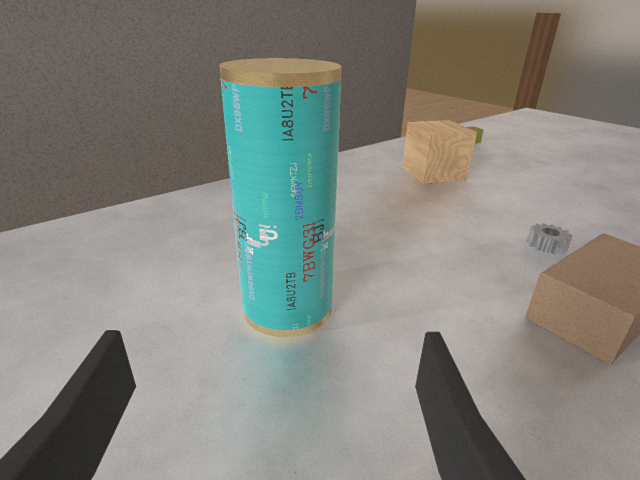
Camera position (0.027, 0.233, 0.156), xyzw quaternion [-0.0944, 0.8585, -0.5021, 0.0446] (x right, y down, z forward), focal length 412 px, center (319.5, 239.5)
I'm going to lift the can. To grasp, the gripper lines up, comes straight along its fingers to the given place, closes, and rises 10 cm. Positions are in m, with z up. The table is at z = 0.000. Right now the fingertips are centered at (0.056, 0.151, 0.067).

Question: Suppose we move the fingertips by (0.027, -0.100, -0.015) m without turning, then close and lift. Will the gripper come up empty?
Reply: No

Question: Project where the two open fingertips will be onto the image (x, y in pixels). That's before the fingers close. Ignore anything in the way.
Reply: (204, 234) and (364, 236)

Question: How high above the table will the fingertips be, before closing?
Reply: 0.052 m

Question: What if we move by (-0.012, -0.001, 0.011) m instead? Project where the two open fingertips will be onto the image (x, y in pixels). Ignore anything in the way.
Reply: (163, 336) and (469, 337)

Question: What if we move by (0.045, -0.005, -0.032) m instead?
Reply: (44, 393) and (281, 393)

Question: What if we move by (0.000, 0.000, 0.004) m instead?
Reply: (126, 350) and (421, 351)

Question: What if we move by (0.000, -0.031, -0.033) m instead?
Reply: (194, 364) and (408, 365)

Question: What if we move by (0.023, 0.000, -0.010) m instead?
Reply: (67, 371) and (339, 372)

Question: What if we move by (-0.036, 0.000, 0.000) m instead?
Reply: (246, 382) and (551, 382)

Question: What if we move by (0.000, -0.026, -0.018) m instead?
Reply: (182, 343) and (413, 344)
